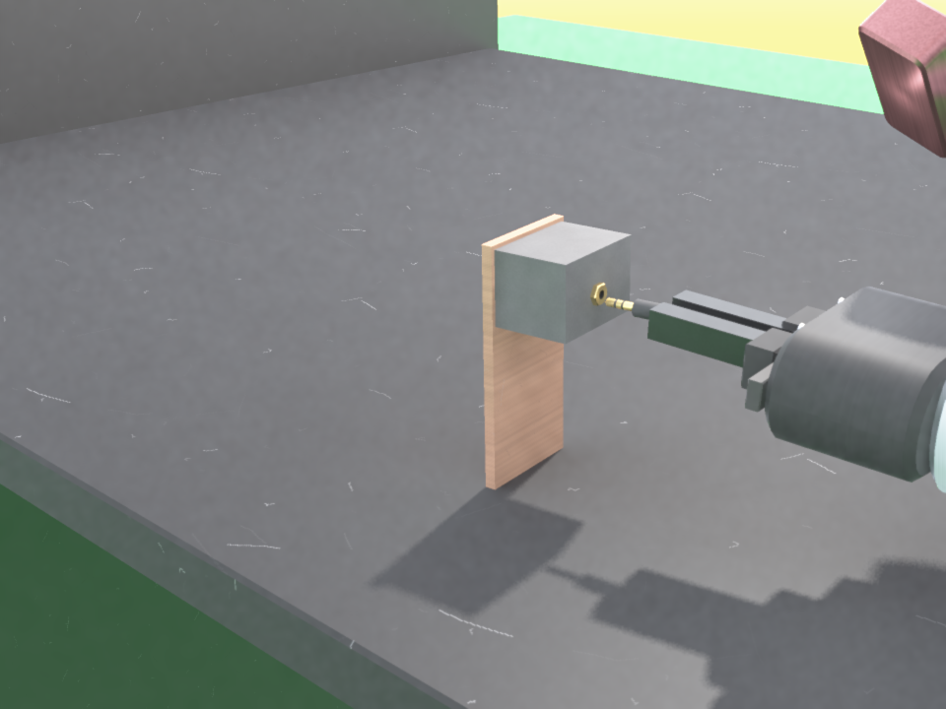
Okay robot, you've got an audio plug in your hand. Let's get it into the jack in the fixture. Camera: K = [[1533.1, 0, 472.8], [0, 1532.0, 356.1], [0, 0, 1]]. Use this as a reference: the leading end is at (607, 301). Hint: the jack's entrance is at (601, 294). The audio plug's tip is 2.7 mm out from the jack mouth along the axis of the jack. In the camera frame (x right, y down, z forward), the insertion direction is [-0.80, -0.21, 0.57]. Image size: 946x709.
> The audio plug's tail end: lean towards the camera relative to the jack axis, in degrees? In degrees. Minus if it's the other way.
-0.1
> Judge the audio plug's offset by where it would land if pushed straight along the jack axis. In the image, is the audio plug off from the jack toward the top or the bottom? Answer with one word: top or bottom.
bottom
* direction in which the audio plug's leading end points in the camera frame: [-0.80, -0.20, 0.57]
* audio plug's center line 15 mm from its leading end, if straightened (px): (638, 308)
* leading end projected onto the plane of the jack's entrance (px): (601, 300)
